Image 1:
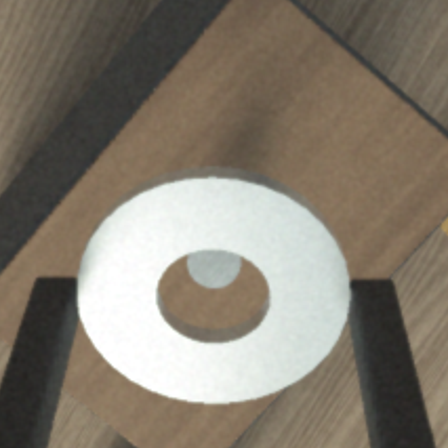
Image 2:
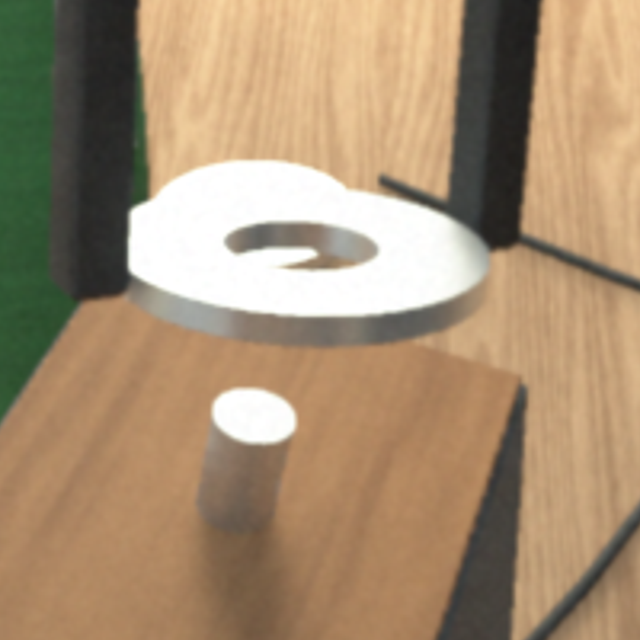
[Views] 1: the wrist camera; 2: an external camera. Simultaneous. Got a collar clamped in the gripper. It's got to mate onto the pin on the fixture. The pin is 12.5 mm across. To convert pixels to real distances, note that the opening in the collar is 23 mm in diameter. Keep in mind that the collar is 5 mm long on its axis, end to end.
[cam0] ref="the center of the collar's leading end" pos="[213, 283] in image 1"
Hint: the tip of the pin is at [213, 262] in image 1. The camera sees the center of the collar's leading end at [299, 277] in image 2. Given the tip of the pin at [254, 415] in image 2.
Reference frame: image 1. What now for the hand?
Tilt the collar's back end 16 degrees toward the camera, pivoting on its leading end. Shift the collar 5.1 mm away from the camera. Then slide it straight on.
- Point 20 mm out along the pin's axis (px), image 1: [212, 291]
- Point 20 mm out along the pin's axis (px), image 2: [276, 310]
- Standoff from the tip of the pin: 29.7 mm
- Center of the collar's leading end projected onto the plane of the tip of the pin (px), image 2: [264, 437]
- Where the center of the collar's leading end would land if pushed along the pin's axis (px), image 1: [216, 242]
